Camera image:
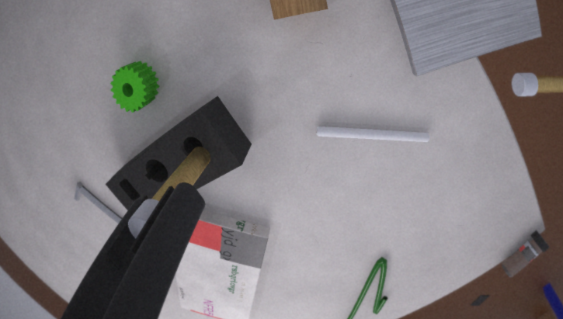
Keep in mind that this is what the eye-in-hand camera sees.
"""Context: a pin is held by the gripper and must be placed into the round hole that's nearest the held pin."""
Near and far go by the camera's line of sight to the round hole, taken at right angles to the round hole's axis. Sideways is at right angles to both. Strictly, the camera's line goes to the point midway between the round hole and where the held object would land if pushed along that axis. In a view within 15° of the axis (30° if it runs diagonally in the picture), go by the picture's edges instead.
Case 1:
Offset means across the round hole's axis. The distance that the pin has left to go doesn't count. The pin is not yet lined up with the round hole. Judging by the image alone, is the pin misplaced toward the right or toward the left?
Toward the right
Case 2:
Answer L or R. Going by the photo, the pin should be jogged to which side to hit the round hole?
L
